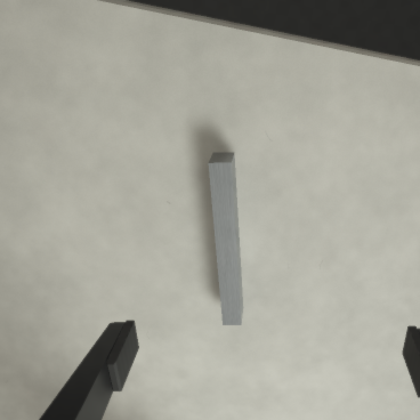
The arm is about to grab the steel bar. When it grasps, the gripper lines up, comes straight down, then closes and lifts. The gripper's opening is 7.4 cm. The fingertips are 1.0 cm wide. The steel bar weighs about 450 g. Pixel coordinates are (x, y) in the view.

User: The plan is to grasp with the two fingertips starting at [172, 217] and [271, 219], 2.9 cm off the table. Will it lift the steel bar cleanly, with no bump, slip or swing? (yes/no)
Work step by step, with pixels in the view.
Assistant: Way in: clear.
Between the pads: nothing. They close 0.5 cm short of it.
Answer: no
